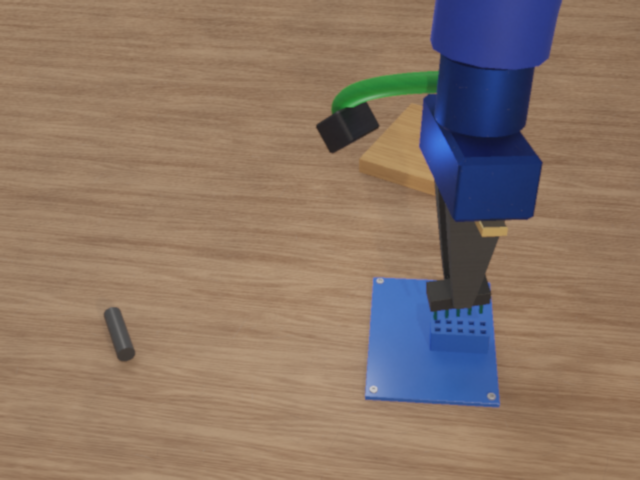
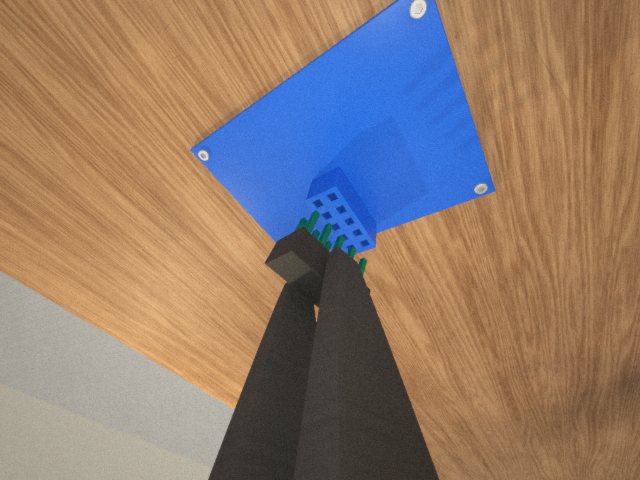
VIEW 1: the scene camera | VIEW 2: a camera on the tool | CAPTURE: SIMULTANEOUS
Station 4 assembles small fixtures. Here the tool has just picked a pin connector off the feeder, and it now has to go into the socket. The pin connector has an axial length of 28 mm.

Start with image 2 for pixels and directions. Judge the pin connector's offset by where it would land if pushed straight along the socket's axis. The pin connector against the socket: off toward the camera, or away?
toward the camera

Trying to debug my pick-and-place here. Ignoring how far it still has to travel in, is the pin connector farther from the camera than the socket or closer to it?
Closer

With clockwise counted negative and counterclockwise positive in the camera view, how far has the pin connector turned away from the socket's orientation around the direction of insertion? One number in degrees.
+11°

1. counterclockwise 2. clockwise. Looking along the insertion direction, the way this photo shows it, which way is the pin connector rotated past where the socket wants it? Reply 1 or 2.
1

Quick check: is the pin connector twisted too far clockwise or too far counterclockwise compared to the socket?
counterclockwise

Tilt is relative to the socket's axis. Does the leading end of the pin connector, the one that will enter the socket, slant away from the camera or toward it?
toward

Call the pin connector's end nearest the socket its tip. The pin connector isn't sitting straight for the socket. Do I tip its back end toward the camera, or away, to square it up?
Toward

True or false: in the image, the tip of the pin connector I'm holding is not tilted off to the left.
True

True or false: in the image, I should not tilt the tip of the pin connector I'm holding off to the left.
False

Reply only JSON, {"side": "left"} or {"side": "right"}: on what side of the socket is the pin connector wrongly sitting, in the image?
{"side": "left"}

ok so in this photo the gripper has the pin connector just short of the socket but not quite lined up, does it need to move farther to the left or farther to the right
farther to the right

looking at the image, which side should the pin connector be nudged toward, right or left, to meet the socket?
right
